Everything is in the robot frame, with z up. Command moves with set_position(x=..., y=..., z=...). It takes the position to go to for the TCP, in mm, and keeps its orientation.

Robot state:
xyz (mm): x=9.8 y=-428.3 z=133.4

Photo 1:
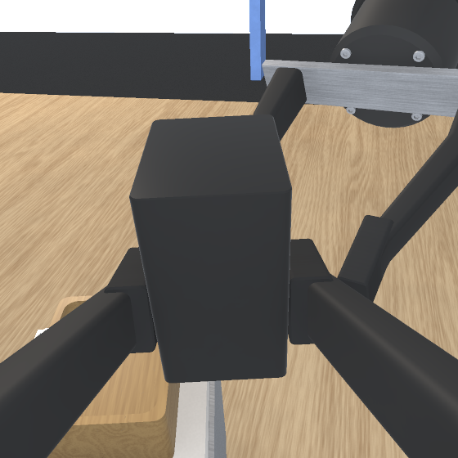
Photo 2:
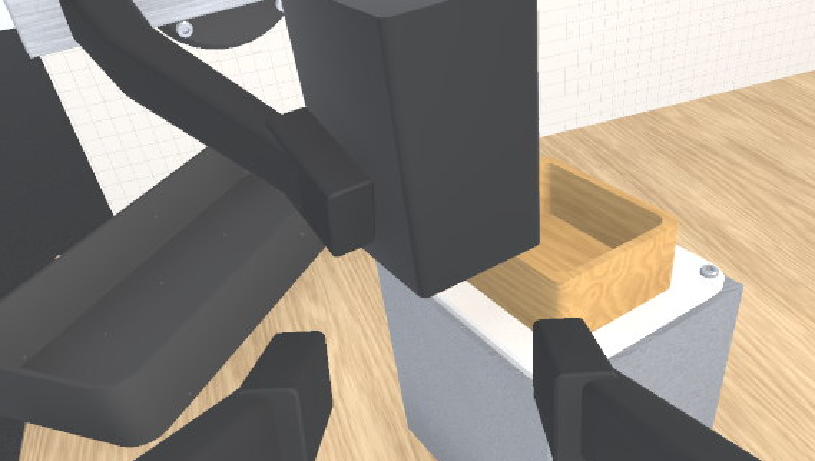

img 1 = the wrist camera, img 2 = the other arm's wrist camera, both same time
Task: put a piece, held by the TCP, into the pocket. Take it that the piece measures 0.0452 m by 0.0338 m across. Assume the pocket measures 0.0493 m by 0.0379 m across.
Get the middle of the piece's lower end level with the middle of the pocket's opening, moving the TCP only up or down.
set_position(x=9.8, y=-428.3, z=123.7)
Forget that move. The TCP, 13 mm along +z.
set_position(x=9.8, y=-428.3, z=146.4)
